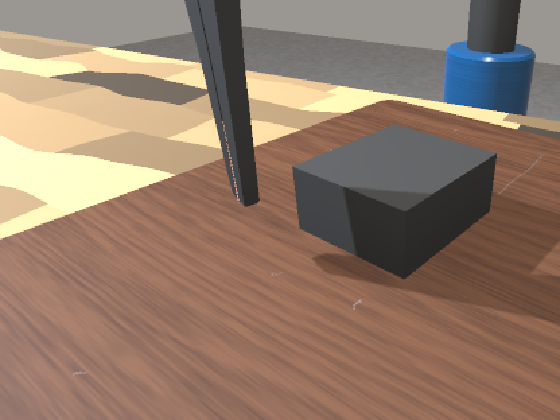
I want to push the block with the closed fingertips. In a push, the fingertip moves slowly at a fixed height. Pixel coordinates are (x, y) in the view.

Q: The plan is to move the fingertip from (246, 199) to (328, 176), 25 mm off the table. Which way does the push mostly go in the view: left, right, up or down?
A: right

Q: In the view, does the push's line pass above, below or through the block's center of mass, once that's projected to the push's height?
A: Above it

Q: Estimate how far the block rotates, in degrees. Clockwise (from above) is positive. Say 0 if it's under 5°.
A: 9
